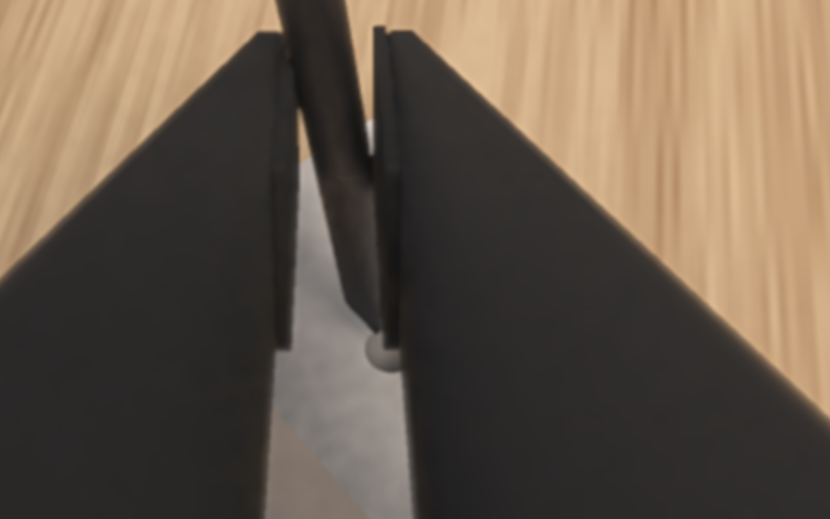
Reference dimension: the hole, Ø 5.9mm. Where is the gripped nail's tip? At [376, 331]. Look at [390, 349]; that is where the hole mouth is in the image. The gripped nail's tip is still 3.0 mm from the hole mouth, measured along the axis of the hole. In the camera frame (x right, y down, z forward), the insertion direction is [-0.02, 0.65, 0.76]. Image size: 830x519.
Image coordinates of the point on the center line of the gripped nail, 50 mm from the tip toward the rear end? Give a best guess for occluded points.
[313, 15]
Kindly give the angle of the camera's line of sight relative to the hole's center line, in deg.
30.3 deg
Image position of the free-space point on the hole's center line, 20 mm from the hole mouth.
[400, 247]
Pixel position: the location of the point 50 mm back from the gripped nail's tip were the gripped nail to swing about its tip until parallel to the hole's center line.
[402, 5]
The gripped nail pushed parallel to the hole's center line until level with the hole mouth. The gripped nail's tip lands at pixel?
[375, 345]
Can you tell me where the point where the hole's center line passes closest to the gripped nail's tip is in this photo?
[392, 335]
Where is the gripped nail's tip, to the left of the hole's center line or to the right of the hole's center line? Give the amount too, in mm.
Left, 1.8 mm
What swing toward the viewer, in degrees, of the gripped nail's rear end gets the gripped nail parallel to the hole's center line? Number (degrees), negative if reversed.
-1.7
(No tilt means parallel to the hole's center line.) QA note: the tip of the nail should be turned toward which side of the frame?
Left
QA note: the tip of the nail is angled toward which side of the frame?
Right
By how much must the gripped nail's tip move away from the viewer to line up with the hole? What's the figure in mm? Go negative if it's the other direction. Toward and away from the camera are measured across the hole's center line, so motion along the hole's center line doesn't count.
-0.4
